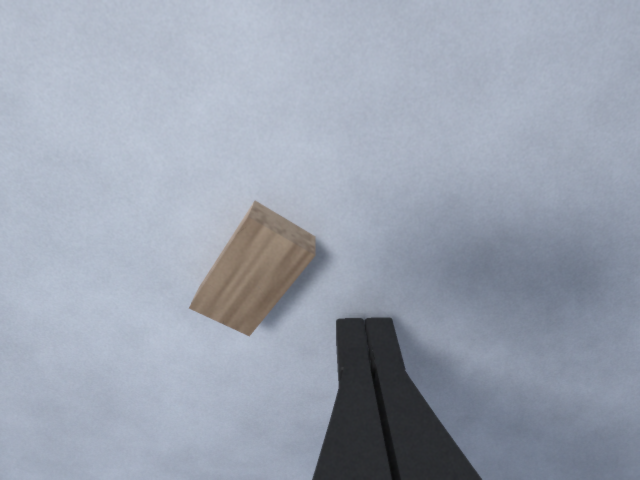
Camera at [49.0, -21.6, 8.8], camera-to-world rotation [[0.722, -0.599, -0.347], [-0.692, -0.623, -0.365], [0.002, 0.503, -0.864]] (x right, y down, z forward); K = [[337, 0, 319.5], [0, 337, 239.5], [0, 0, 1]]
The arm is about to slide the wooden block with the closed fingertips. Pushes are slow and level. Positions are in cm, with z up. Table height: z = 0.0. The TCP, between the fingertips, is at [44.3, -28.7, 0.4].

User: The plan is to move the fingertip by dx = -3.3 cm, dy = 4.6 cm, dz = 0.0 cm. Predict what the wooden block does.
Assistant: It slides, and turns clockwise by about 50° (seen from above).
